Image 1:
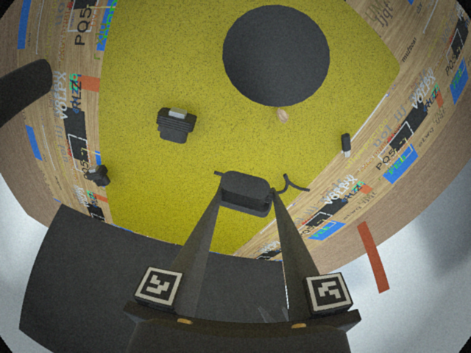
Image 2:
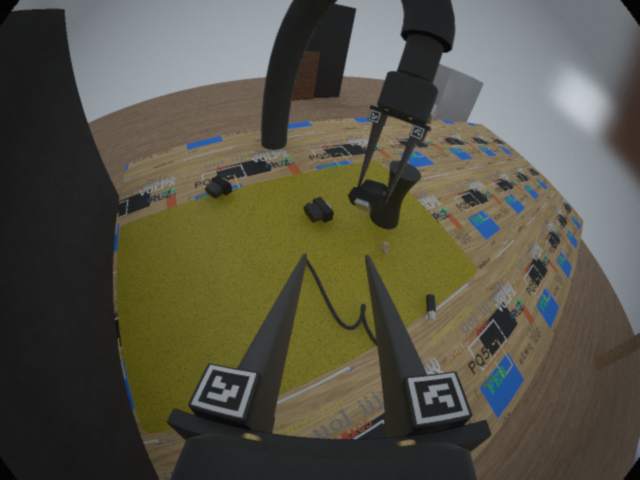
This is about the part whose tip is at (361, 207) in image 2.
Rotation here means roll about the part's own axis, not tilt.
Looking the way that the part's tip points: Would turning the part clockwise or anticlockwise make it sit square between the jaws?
Anticlockwise
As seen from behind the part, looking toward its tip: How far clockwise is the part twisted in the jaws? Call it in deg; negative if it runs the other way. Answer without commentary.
15
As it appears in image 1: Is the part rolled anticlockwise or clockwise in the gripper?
Clockwise
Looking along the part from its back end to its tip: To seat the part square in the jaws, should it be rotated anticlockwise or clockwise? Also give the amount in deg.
15° anticlockwise
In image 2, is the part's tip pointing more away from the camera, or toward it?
Toward
